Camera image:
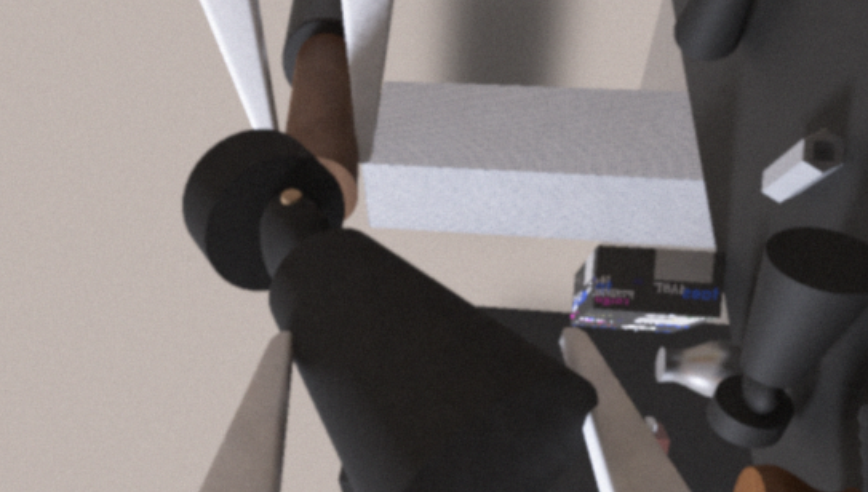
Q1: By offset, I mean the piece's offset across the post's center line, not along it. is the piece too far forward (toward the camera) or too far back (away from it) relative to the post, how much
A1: too far forward, 6 mm
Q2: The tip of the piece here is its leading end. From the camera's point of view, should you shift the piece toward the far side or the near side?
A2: The far side
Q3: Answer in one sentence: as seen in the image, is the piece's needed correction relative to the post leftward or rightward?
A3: Its needed correction is rightward.
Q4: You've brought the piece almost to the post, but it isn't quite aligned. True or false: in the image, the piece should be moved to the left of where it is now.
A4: False
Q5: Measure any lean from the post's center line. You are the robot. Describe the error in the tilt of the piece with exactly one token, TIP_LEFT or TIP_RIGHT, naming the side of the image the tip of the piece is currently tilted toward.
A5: TIP_LEFT
